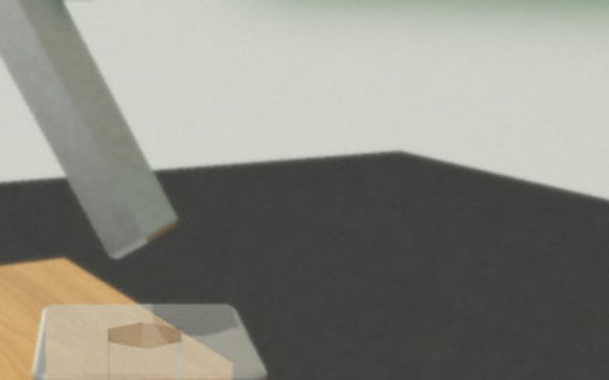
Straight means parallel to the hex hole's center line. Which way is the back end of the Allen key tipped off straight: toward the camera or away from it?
The back end is tipped away from the camera.

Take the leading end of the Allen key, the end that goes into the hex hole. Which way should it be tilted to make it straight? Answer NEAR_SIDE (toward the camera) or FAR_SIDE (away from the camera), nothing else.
FAR_SIDE

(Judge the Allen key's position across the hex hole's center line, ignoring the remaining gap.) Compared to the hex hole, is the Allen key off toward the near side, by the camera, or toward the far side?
Toward the near side, 2 mm.

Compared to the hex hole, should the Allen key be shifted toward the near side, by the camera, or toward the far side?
Toward the far side, 2 mm.

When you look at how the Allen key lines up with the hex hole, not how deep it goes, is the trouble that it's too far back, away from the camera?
No

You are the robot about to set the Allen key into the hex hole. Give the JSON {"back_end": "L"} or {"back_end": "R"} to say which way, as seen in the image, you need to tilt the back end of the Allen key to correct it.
{"back_end": "R"}

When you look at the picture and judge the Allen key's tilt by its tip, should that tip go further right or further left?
The tip should go further left.

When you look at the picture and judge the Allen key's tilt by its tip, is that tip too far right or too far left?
The tip is too far right.
